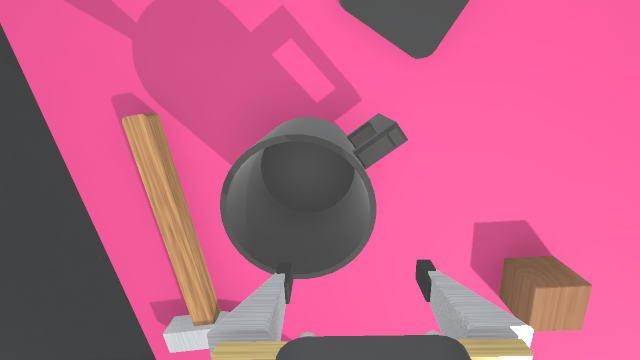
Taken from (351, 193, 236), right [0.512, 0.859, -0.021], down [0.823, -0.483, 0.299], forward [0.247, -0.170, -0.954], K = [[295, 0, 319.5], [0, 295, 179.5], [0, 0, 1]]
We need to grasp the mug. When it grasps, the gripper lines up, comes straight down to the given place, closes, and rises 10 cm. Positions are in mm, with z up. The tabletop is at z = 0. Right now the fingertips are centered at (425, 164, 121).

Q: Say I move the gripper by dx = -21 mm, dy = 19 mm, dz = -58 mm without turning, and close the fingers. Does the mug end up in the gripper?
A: Yes

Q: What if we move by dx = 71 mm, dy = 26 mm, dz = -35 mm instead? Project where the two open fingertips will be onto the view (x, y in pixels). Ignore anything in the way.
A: (396, 305) and (488, 304)

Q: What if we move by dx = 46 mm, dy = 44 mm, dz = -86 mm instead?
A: (387, 223) and (462, 221)
